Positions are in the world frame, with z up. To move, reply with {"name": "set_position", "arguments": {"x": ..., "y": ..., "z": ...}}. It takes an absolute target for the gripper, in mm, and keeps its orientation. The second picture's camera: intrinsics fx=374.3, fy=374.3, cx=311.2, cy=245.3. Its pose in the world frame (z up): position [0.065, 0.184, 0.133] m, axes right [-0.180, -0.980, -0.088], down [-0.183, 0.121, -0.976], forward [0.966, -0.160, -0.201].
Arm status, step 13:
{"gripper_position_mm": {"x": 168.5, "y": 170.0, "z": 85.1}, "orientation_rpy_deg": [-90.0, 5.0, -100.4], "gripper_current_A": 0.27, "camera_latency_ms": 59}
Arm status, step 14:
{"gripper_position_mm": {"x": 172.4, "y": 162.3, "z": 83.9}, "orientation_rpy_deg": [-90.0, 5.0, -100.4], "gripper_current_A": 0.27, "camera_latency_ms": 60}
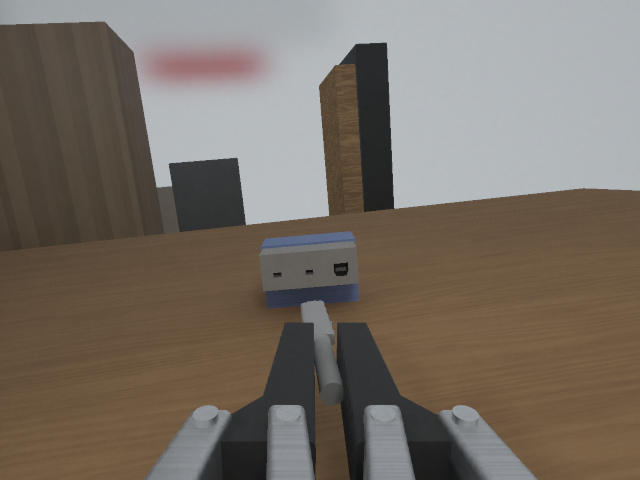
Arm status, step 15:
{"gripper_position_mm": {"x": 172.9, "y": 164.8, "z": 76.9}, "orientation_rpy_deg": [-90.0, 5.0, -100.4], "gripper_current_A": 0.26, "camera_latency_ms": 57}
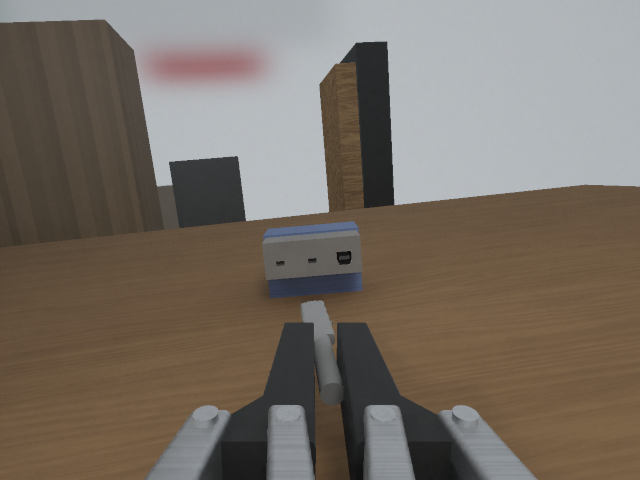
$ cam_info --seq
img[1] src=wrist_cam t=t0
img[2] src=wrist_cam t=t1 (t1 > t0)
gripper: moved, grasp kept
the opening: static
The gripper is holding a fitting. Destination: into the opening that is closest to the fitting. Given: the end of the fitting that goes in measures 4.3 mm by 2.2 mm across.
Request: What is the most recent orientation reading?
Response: [-90.0, 5.0, -100.4]
